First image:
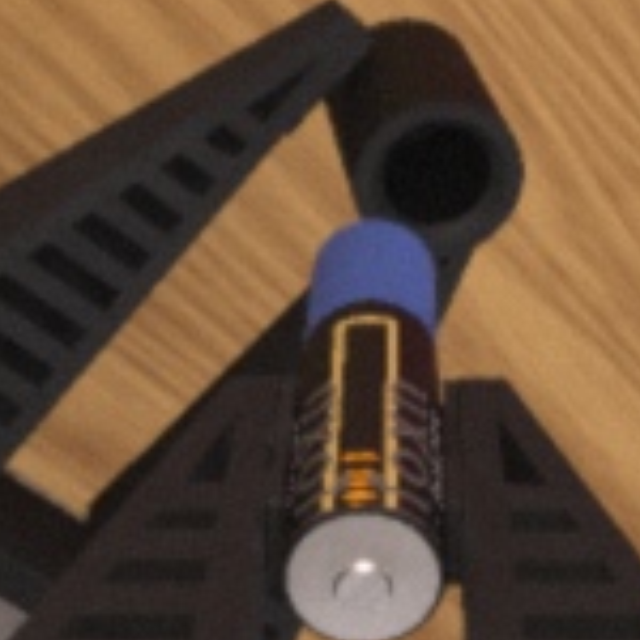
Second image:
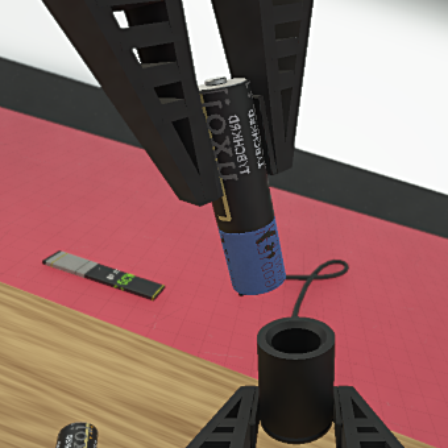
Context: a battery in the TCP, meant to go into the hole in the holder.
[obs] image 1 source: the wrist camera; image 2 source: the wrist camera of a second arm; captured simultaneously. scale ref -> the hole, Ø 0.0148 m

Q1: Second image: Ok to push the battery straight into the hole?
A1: No. Swing the battery's back end 9° right and 6° away from the camera, pivoting on its tip. Shift the battery 9.9 mm right and 7.6 mm away from the camera. Then guide it straight in.
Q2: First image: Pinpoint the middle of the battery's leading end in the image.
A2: [373, 273]
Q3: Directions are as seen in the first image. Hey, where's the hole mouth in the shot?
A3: [439, 181]
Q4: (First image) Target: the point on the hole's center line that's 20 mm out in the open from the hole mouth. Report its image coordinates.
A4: [473, 260]
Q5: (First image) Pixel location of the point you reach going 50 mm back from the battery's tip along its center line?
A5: [363, 579]
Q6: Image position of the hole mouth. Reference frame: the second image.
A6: [296, 336]
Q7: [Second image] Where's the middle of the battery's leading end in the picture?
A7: [259, 281]
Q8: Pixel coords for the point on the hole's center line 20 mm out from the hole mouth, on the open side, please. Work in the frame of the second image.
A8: [295, 274]
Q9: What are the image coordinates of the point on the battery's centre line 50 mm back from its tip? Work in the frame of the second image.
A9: [216, 84]
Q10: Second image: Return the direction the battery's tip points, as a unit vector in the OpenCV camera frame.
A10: [0.14, 0.89, 0.43]
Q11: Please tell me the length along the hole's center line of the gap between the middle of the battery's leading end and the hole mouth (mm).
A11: 21.8 mm
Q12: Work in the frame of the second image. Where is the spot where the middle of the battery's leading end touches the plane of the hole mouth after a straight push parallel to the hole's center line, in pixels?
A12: [262, 352]
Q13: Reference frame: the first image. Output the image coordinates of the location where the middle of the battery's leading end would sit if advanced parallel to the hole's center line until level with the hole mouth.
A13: [346, 185]
